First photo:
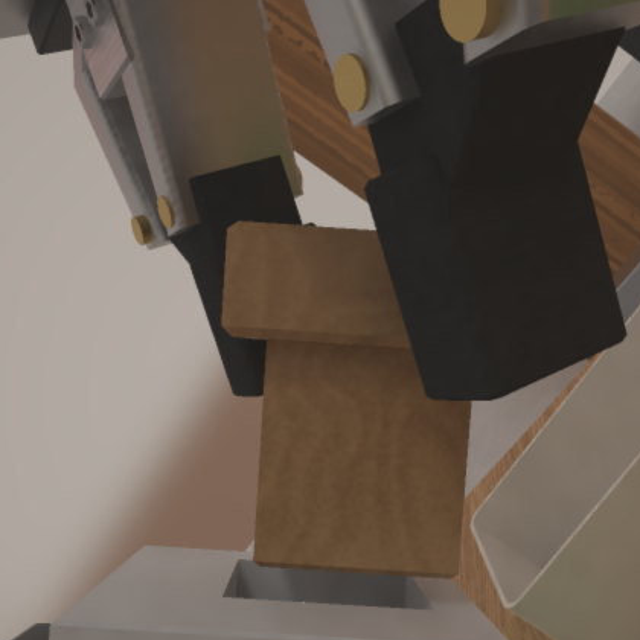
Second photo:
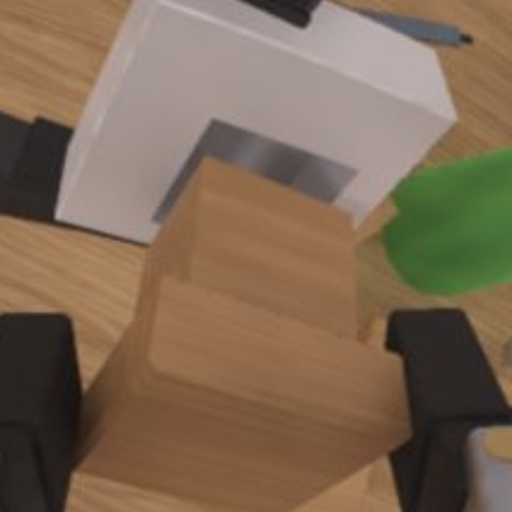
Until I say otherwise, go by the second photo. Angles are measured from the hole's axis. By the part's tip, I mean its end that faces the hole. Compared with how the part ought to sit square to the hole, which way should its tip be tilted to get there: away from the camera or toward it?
Toward it

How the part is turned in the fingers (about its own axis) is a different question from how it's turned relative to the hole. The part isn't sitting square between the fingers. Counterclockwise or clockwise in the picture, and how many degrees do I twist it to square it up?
Counterclockwise, 26°

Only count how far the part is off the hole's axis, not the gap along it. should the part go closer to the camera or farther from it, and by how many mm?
closer to the camera, 3 mm

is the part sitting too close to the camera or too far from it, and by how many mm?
too far from the camera, 3 mm

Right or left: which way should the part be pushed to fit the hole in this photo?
It should be pushed to the right.

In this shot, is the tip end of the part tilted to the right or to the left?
It's tilted to the right.

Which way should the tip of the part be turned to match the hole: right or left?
Left
